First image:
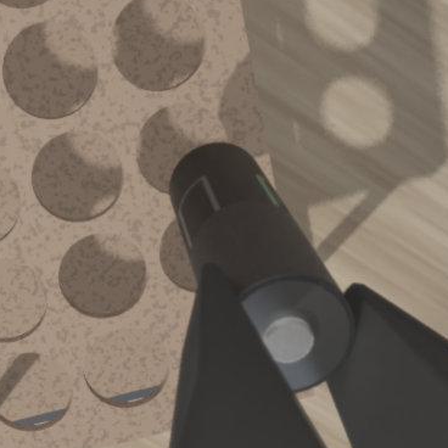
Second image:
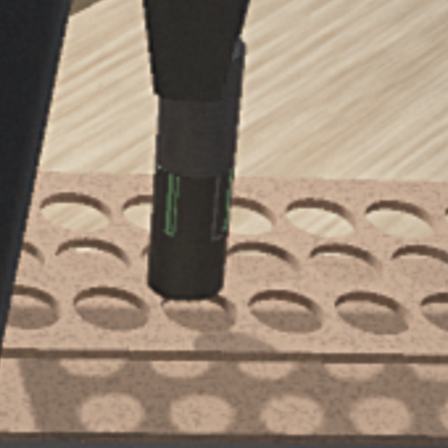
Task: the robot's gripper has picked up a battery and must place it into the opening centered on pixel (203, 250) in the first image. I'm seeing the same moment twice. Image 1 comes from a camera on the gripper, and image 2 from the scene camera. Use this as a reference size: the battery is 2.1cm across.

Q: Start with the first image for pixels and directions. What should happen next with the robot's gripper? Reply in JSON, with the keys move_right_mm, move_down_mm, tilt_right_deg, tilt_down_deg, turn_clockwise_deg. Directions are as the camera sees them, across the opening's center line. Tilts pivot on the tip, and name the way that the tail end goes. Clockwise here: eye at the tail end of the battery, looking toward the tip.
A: {"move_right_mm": 0.3, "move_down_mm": 18.0, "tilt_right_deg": 2, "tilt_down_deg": -8, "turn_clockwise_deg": 0}
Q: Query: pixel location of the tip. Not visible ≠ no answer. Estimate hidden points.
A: (215, 187)
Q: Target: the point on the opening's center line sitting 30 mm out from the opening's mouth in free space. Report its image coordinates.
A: (229, 288)
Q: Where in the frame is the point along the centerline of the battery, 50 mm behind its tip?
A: (260, 281)
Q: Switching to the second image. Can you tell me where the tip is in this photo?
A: (184, 283)
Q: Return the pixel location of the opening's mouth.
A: (111, 308)
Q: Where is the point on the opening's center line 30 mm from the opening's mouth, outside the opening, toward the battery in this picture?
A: (132, 215)
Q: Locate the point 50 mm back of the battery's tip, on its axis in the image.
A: (198, 116)
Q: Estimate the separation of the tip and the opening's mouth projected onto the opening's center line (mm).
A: 11.5 mm
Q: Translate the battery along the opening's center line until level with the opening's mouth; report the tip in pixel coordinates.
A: (176, 317)
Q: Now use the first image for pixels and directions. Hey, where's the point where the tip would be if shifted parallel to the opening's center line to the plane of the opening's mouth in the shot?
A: (206, 177)
